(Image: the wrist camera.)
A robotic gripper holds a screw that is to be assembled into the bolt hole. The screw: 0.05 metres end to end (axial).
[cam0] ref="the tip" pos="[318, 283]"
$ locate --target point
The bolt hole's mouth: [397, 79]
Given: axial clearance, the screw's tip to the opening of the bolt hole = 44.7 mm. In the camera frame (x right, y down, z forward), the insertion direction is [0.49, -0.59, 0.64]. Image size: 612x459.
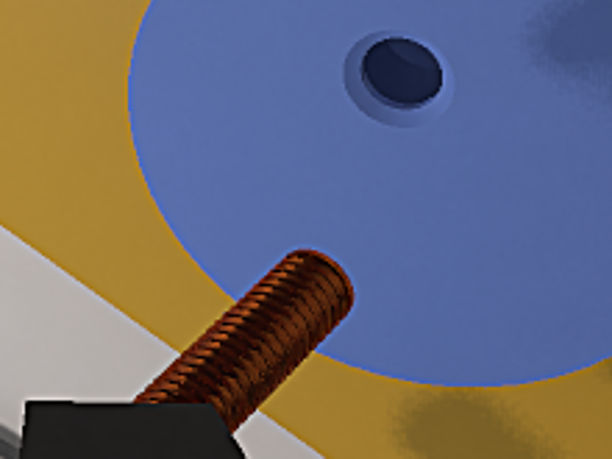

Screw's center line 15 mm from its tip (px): [246, 354]
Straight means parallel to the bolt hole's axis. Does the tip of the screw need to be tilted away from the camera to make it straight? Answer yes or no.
yes
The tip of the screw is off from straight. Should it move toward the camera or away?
away
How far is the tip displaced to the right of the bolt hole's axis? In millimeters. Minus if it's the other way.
4
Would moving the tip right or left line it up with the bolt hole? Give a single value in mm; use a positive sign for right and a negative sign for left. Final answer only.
-4
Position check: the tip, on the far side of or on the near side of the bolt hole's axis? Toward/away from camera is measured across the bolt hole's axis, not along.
Near side
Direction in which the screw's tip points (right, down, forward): [0.66, -0.52, 0.54]
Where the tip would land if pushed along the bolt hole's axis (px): [428, 87]
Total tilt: 11.8°
